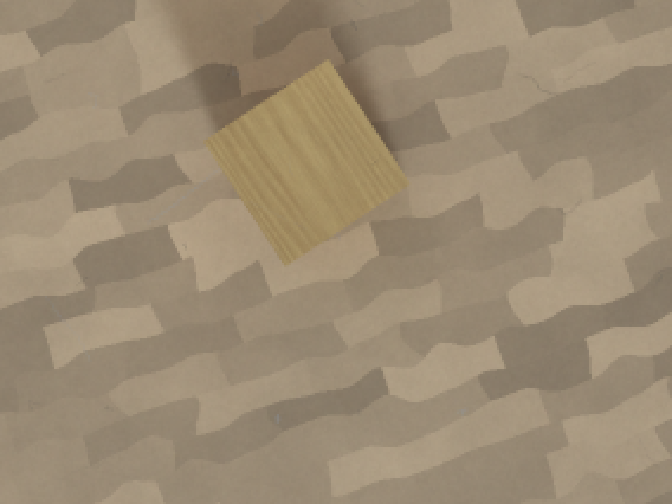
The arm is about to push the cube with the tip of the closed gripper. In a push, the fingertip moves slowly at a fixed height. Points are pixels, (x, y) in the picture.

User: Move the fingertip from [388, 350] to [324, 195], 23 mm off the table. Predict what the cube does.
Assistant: It slides along with almost no turn.
